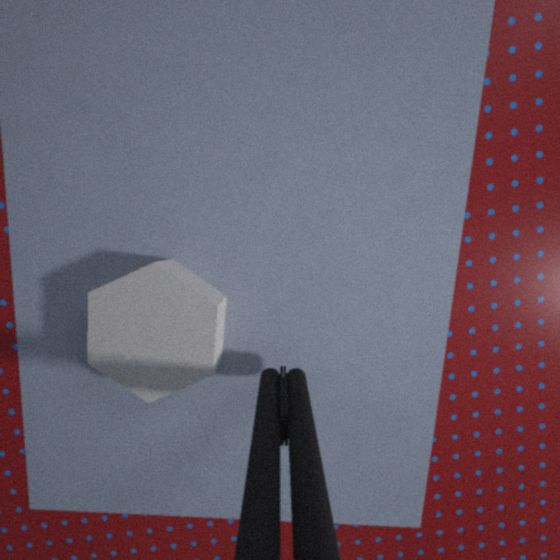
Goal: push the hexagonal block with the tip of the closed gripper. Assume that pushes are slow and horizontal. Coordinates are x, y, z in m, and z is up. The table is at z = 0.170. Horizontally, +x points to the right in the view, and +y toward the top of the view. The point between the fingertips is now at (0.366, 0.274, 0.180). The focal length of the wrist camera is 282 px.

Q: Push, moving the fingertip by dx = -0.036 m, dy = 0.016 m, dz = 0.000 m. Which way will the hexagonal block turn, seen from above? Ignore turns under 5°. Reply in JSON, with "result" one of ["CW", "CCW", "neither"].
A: {"result": "neither"}
